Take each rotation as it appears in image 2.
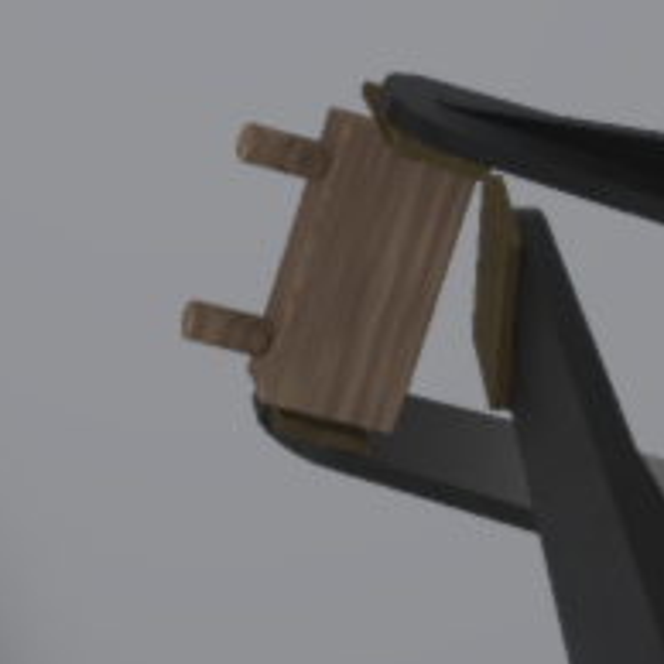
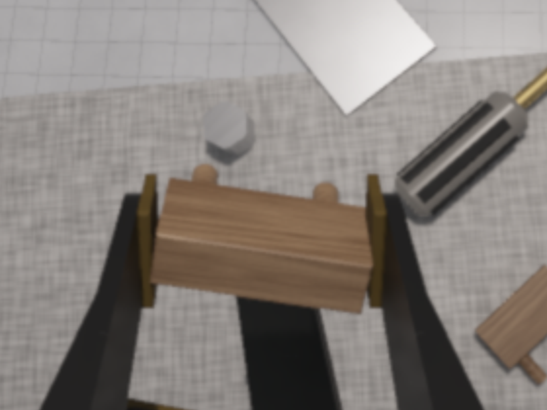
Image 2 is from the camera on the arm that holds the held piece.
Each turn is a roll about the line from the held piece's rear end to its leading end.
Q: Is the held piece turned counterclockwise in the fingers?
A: no
